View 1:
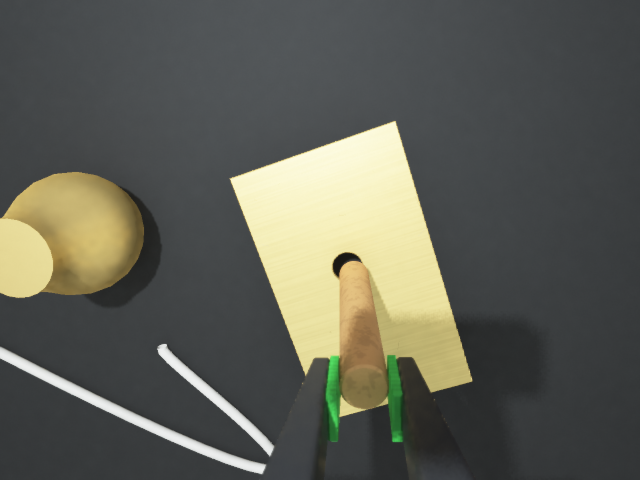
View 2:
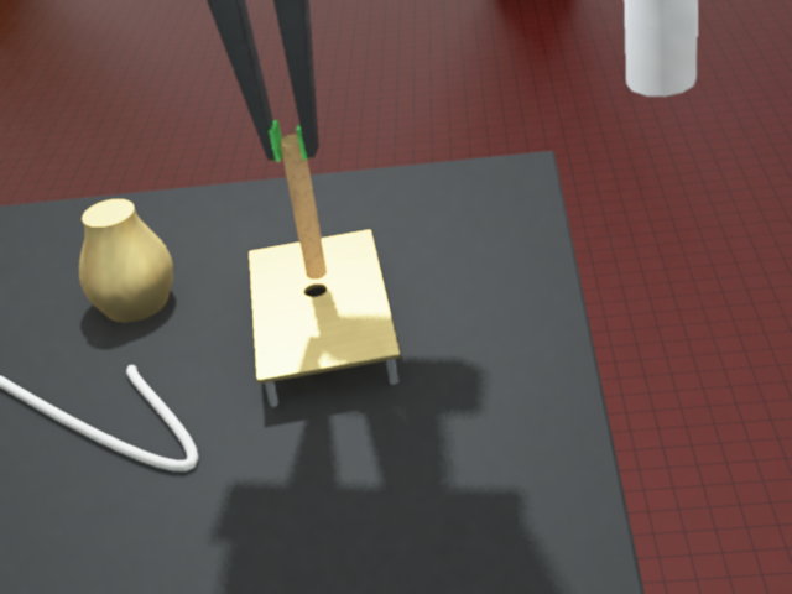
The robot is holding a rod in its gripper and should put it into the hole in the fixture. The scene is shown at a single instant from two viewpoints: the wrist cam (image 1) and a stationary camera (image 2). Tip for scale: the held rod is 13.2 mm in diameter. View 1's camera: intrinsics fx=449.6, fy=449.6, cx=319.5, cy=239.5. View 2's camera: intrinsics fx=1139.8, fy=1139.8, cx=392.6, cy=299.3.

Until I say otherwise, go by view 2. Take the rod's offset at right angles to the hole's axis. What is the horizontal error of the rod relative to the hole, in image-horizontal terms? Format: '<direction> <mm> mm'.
right 2.8 mm
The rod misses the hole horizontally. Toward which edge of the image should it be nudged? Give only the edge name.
left
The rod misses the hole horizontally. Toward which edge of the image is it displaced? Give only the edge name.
right
